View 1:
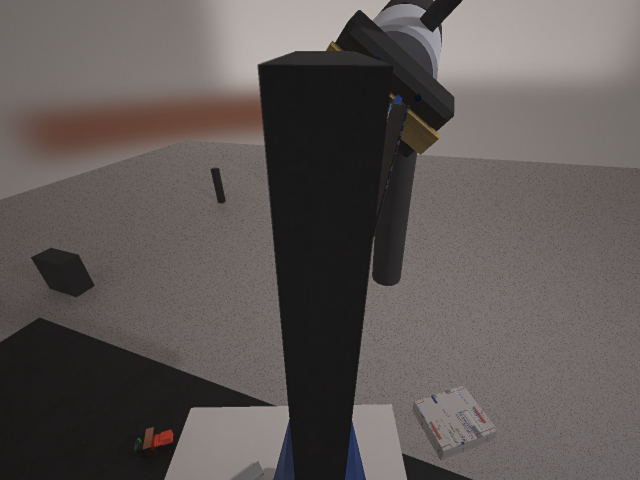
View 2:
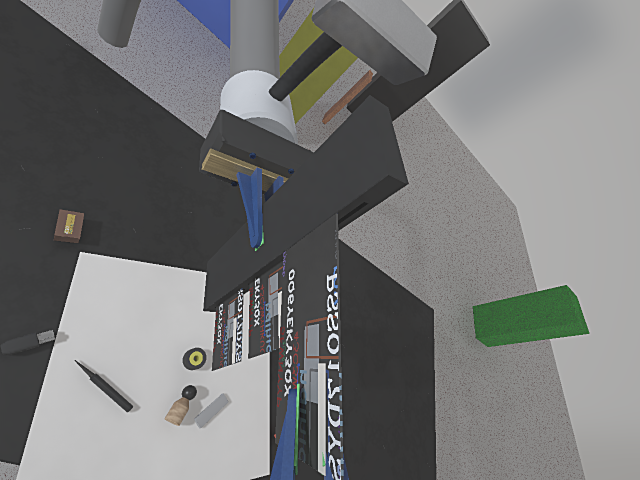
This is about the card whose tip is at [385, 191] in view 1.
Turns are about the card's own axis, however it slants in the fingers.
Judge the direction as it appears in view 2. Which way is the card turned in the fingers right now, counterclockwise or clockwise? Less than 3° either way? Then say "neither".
Clockwise

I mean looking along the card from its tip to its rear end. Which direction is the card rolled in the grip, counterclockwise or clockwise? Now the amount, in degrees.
Counterclockwise, 26°
